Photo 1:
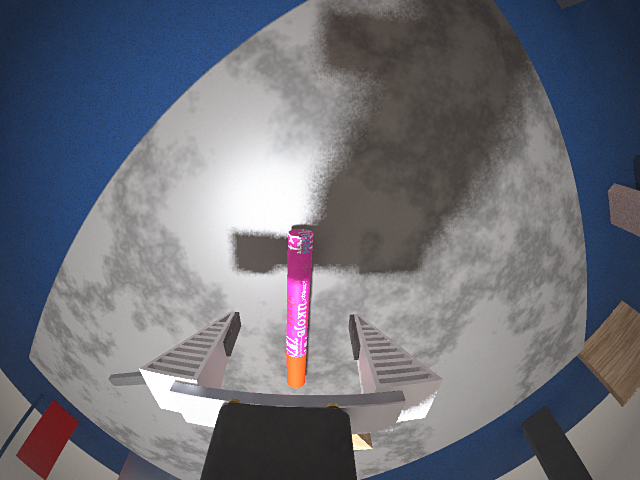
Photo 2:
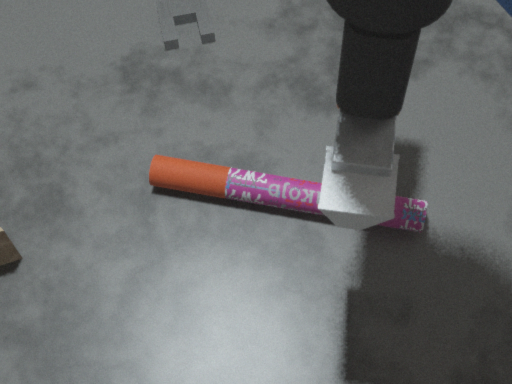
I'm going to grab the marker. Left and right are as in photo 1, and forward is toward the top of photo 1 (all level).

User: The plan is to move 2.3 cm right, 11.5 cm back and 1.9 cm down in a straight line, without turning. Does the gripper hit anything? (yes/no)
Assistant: no
